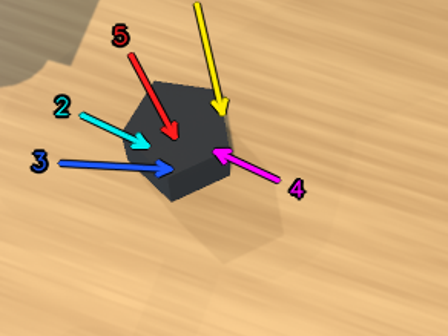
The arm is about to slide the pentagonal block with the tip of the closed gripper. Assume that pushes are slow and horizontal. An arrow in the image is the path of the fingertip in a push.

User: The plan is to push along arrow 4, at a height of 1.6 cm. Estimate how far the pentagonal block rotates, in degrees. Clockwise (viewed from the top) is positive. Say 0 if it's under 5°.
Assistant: 0
